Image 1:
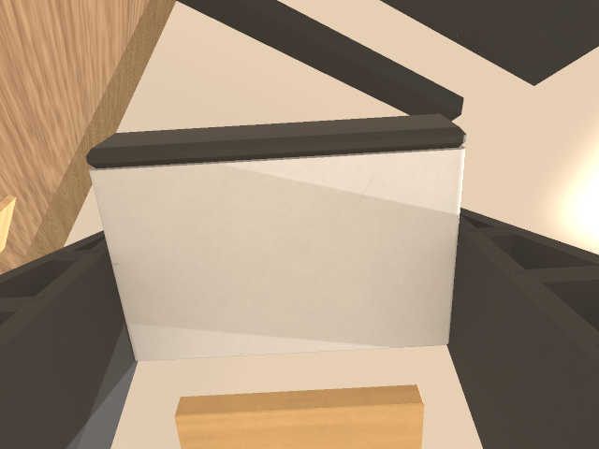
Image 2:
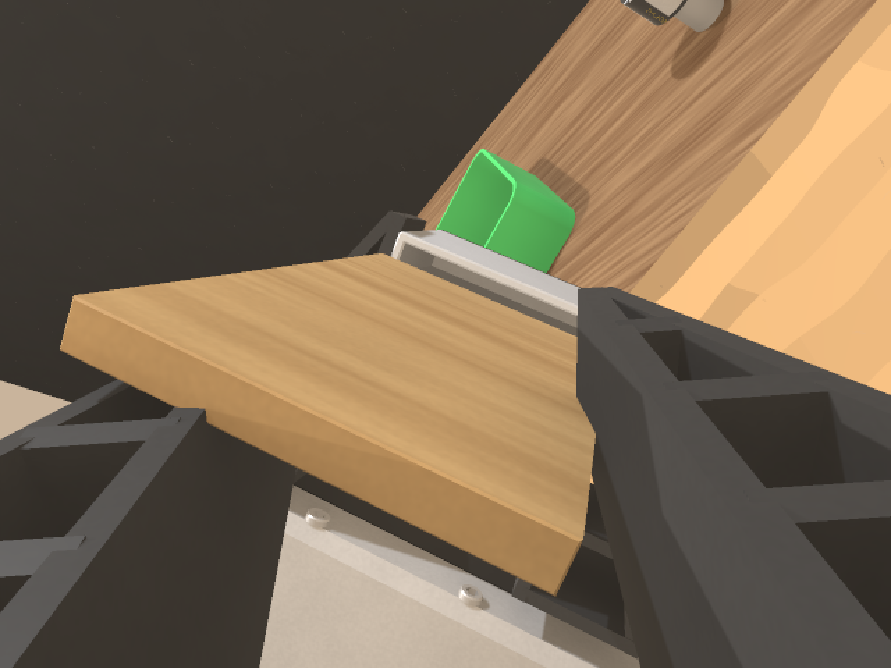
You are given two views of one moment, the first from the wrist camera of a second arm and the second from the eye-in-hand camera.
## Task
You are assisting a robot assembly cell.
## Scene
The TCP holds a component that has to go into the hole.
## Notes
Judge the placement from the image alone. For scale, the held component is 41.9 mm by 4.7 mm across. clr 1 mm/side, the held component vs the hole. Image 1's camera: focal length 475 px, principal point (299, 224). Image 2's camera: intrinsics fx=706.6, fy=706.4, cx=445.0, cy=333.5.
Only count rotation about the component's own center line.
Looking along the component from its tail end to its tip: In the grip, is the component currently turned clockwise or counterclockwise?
Clockwise
